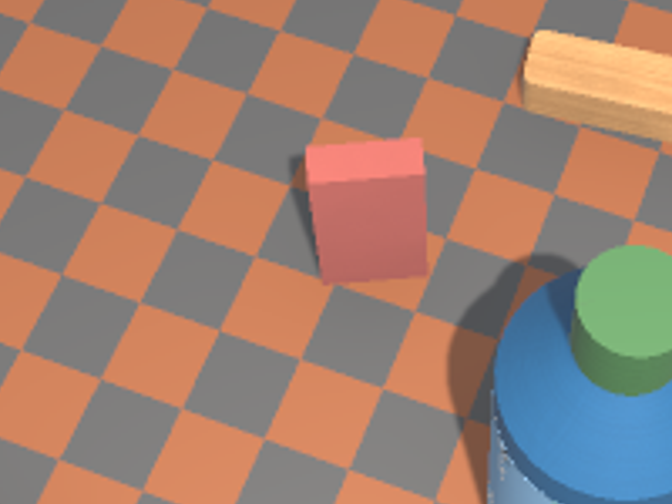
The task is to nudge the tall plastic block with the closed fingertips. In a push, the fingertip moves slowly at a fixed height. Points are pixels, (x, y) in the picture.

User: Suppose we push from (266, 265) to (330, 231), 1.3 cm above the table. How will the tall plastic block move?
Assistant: It slides, and turns clockwise by about 10° (seen from above).
